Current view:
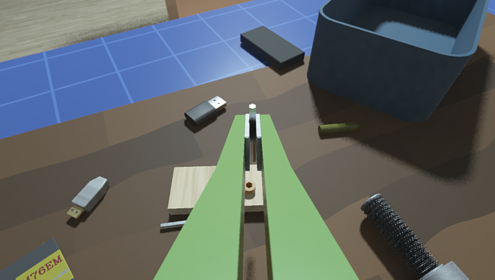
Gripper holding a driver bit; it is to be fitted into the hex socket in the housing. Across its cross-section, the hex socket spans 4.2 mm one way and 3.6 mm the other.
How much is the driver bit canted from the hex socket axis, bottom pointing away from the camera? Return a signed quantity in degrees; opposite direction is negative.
0
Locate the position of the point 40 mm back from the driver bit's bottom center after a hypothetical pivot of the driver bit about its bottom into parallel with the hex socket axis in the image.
[254, 106]
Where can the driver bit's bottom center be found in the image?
[253, 160]
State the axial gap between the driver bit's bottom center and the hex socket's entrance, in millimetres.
29.4 mm
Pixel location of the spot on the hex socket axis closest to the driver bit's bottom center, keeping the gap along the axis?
[249, 157]
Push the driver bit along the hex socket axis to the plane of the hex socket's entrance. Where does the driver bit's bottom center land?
[252, 187]
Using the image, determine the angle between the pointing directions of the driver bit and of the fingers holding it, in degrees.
67°
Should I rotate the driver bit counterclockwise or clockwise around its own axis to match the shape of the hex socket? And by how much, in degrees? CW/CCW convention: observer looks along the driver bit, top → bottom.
Unclear from this view: probably between 9° clockwise and 40° counterclockwise. A closer look or another angle would help.
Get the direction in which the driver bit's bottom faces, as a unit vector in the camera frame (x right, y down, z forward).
[0.01, 0.65, 0.76]
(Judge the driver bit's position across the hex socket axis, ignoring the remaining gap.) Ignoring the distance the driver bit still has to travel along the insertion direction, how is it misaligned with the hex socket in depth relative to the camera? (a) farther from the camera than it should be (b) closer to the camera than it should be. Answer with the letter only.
b
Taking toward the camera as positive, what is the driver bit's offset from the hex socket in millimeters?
1.8 mm
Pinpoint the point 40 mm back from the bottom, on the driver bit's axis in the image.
[252, 106]
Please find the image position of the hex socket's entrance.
[249, 185]
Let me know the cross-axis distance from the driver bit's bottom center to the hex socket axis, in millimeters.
2.8 mm
